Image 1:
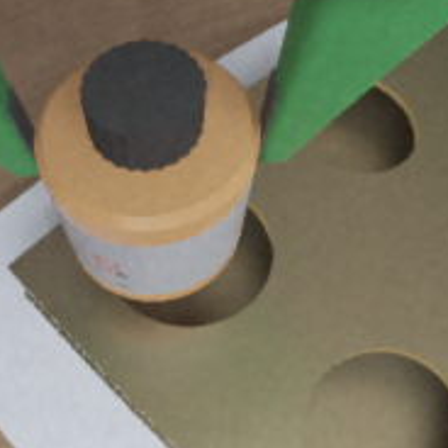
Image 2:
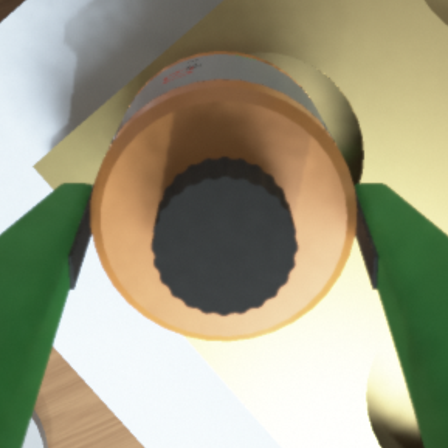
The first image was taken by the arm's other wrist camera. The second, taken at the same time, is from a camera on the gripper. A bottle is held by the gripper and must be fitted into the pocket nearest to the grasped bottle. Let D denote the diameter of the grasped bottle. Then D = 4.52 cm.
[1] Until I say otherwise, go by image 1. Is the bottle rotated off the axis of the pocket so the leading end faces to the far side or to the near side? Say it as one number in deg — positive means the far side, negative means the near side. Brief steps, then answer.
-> If it were straight, the bottle would be seen about 32° from end-on
It's seen about 25° from end-on
Its back end leans 32 - 25 = 7° to the near side, so its leading end points to the far side
Answer: 7
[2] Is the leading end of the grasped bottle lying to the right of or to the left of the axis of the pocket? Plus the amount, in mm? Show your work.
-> Leading end at (155, 222), pocket at (188, 247)
Gap along the axis ≈ 10.5 mm
Pushed straight in, it lands at (157, 241)
Its miss has a component of 31.4 px left
Scale that way ≈ 3.54 px/mm
Offset = 31.4 / 3.54 = 8.9 mm
Answer: 8.9 mm left
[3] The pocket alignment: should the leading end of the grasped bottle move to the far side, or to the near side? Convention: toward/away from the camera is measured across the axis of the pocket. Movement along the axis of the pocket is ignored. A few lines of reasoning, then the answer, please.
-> Leading end at (155, 222), pocket at (188, 247)
Gap along the axis ≈ 10.5 mm
Pushed straight in, it lands at (157, 241)
Its miss has a component of 7.4 px to the far side
Scale that way ≈ 3.08 px/mm
Offset = 7.4 / 3.08 = 2.4 mm
Answer: Near side
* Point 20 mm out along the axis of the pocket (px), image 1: (189, 209)
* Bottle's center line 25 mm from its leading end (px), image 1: (150, 176)
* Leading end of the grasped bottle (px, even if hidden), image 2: (222, 152)
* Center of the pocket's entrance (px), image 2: (260, 156)
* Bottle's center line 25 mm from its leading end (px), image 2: (222, 185)
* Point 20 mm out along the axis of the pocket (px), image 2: (264, 170)
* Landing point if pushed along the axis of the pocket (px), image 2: (221, 146)
